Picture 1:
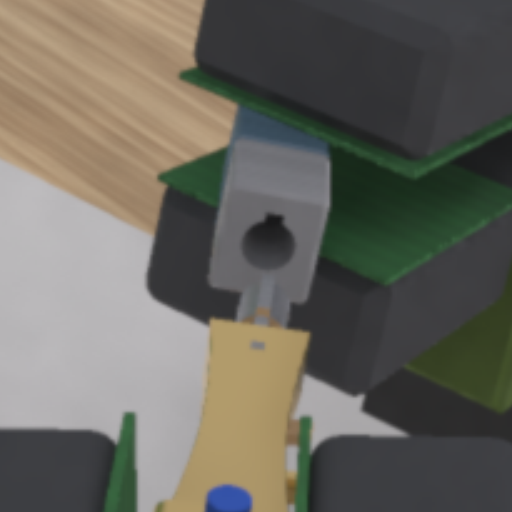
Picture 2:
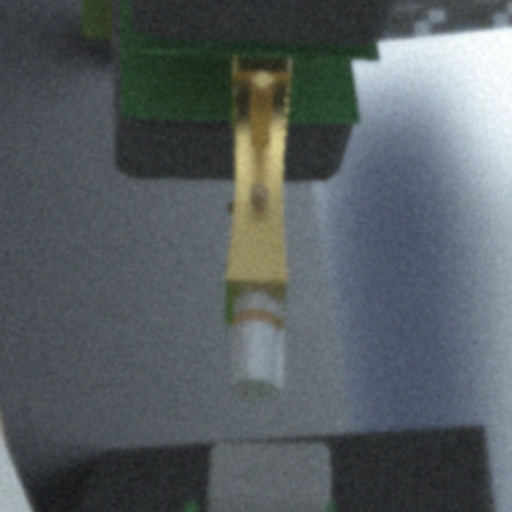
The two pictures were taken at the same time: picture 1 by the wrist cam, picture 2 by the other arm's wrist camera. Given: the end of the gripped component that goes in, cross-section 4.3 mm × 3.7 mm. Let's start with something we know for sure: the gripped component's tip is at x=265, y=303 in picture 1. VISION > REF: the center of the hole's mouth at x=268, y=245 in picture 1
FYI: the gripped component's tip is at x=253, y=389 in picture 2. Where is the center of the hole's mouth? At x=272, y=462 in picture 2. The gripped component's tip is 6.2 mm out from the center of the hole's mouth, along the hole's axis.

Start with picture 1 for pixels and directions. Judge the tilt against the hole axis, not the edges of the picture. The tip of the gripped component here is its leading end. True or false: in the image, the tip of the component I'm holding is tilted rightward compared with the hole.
True
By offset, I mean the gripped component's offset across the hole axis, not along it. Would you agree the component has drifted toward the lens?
No
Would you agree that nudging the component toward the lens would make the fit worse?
No
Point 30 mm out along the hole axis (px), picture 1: x=254, y=451
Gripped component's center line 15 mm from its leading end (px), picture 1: x=247, y=407
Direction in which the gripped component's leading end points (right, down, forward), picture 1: [0.00, -0.29, 0.96]
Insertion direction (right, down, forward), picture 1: [-0.04, -0.28, 0.96]
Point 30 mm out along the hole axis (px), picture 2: x=284, y=156
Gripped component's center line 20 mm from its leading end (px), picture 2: x=258, y=194
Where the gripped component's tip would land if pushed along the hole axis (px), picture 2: x=250, y=460
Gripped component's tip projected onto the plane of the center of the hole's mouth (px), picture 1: x=267, y=266
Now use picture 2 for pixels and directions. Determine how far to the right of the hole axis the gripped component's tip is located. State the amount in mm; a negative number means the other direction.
-1.8
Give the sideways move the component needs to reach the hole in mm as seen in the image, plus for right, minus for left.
+1.8 mm
